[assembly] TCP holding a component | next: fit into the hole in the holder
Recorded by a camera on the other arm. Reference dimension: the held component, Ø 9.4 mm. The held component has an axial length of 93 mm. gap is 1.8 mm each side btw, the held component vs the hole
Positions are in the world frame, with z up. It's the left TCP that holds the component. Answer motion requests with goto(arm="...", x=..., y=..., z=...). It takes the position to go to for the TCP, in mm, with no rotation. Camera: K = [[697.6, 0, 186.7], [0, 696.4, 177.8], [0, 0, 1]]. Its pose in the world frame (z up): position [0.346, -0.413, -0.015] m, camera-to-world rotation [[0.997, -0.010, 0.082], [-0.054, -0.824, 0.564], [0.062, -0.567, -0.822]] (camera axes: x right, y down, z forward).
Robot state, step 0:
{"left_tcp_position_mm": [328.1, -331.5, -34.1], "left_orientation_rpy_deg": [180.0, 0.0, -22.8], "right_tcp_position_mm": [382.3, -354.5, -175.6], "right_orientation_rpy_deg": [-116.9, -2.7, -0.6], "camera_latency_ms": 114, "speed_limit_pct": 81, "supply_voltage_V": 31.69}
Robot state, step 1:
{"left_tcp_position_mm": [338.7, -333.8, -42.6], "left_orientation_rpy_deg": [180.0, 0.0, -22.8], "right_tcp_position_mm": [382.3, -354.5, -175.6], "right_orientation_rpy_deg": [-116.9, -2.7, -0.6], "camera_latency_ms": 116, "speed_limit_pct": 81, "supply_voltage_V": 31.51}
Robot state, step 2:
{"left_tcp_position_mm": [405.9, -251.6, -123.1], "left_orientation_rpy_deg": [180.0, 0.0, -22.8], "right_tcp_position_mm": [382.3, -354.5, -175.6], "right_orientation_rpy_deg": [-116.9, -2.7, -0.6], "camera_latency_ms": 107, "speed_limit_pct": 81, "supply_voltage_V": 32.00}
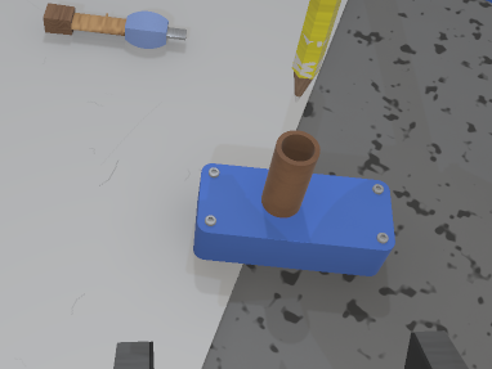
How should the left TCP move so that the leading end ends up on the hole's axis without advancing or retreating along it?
goto(arm="left", x=411.1, y=-253.8, z=-123.1)
